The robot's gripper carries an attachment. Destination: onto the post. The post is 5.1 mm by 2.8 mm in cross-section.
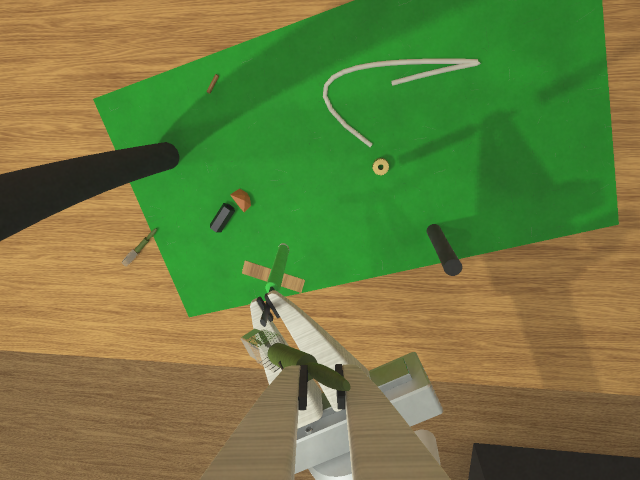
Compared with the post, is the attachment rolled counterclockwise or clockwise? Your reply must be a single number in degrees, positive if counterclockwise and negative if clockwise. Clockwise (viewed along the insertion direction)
-2

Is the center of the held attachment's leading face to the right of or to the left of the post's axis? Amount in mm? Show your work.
Leading end at (252, 342), post at (263, 323)
Gap along the axis ≈ 23.6 mm
Pushed straight on, it lands at (259, 320)
Its miss has a component of 4.1 px left
Scale that way ≈ 1.78 px/mm
Offset = 4.1 / 1.78 = 2.3 mm
Answer: 2.3 mm left

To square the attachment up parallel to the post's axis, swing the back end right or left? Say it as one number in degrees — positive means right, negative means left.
-18

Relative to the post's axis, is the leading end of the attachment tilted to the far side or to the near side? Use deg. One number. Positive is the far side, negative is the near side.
29

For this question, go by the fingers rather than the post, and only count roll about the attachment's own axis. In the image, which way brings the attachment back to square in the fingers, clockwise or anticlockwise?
clockwise

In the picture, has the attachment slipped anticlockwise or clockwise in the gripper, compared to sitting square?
anticlockwise

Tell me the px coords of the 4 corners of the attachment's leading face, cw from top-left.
(239, 337), (255, 327), (265, 346), (250, 357)

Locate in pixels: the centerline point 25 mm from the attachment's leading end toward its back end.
(268, 349)

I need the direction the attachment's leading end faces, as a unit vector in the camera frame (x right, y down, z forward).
[-0.44, 0.11, 0.89]

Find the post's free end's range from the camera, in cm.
22.1 cm

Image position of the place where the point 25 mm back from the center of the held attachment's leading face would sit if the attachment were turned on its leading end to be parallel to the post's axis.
(243, 372)
